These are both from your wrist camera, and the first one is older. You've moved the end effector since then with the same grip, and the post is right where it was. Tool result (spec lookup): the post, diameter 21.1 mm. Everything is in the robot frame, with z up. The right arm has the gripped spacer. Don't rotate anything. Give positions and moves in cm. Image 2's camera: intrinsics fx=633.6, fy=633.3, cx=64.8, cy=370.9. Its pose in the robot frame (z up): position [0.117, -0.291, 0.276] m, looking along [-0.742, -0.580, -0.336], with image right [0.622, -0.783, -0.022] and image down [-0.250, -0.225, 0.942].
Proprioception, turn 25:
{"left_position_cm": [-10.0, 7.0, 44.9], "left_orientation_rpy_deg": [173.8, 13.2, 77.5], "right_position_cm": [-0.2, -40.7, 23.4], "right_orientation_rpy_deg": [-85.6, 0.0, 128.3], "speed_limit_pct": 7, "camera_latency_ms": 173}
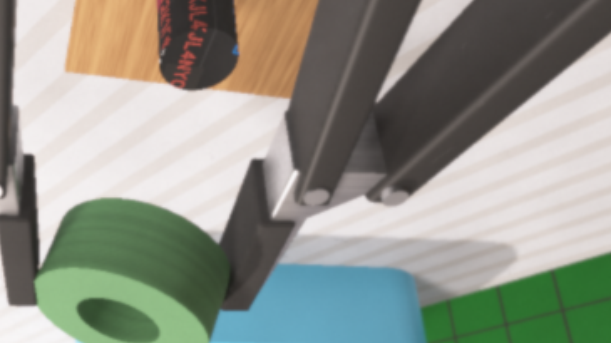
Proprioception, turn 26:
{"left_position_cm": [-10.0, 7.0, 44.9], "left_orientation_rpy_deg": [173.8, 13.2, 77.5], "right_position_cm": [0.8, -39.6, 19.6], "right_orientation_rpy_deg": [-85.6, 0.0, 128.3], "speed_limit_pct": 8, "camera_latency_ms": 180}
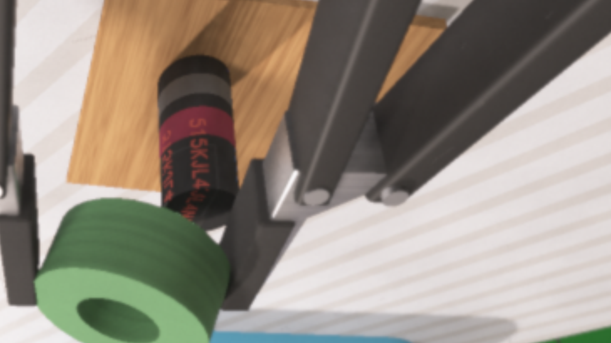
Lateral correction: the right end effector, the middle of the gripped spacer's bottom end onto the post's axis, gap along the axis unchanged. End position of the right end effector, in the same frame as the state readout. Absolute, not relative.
[1.7, -40.9, 19.6]
